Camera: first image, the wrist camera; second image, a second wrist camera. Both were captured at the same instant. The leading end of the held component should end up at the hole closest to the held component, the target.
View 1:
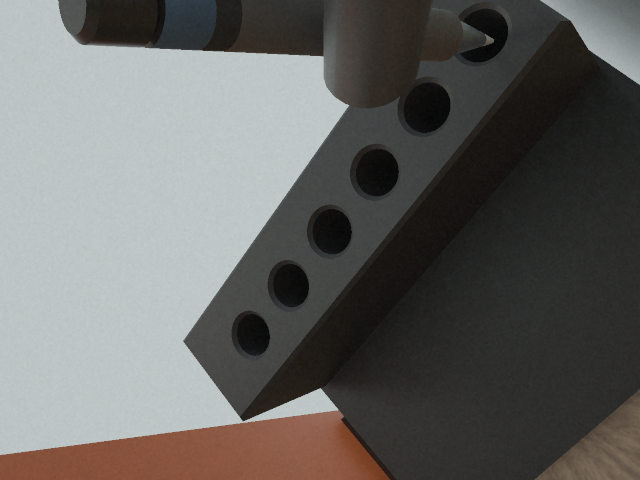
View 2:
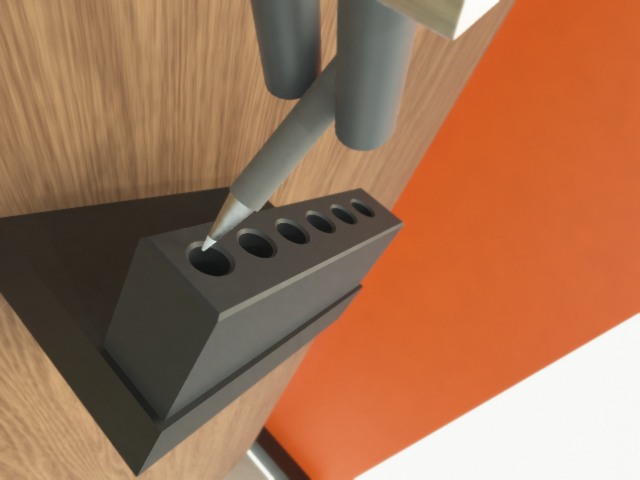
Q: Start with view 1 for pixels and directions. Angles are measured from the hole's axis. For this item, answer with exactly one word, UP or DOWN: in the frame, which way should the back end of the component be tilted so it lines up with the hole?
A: UP
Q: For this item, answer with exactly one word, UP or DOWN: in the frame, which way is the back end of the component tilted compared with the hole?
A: DOWN
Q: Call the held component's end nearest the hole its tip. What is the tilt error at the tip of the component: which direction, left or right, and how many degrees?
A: Right, 14°
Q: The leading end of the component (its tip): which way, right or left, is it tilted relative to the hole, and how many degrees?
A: Right, 14°
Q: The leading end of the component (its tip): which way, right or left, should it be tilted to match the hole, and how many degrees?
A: Left, 14°
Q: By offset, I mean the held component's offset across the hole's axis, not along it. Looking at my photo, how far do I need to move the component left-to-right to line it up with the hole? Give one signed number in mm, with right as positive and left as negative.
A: -3 mm
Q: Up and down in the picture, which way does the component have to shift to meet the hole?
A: Up
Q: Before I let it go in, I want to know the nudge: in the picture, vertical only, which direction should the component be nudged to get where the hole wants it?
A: Up
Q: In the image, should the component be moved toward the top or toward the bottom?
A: Top
